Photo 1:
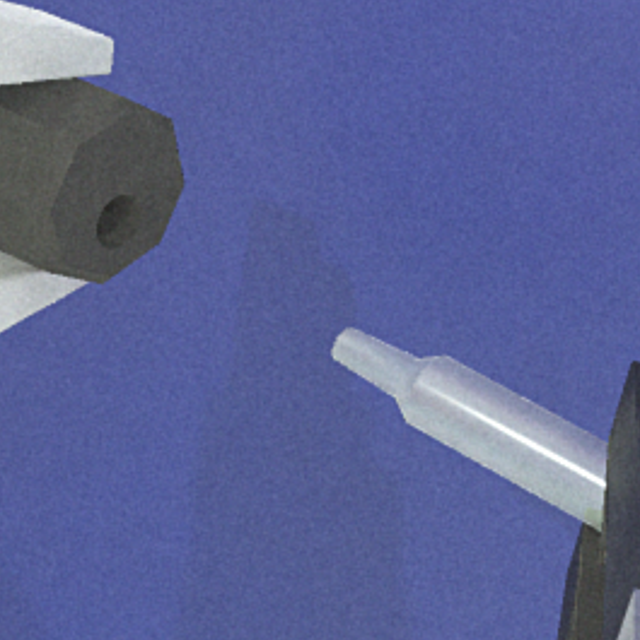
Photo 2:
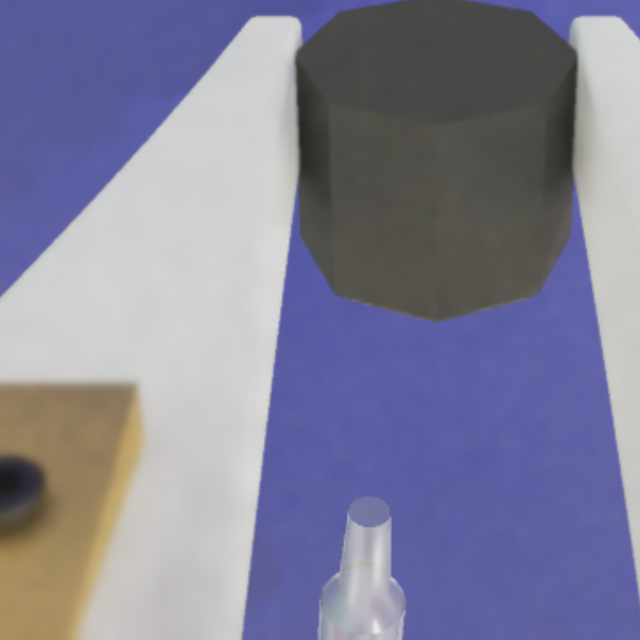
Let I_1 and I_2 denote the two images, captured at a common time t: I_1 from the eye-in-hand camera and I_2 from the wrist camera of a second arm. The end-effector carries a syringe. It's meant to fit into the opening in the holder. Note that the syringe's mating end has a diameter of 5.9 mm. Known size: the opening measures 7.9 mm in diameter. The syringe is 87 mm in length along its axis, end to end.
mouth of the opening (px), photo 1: (119, 221)
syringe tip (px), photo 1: (344, 343)
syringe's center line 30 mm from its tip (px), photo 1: (539, 451)
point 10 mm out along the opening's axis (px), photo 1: (179, 248)
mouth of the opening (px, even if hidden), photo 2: (400, 249)
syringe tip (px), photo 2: (369, 511)
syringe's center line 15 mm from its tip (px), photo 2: (362, 611)
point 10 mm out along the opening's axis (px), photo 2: (400, 330)
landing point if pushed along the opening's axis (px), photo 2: (364, 242)
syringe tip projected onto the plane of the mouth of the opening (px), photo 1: (124, 245)
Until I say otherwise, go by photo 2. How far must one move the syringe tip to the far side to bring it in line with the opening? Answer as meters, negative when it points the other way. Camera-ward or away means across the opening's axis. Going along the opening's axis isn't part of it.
-0.001
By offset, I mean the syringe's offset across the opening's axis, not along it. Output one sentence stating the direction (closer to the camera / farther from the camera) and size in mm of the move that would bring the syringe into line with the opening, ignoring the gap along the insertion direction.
Move it 1 mm closer to the camera.
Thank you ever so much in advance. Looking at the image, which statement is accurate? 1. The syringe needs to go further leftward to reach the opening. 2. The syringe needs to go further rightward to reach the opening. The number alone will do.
2
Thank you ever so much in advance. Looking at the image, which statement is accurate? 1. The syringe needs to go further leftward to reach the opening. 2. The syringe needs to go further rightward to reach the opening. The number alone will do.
2
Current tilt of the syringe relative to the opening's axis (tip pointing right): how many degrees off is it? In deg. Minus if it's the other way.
4
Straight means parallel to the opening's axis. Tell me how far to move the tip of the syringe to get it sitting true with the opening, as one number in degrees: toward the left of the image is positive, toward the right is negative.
4°
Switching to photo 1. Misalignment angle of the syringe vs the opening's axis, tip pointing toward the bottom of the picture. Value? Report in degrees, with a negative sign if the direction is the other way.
-4
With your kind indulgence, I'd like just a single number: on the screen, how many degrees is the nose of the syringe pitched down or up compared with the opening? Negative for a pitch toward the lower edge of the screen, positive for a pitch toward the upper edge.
+4°
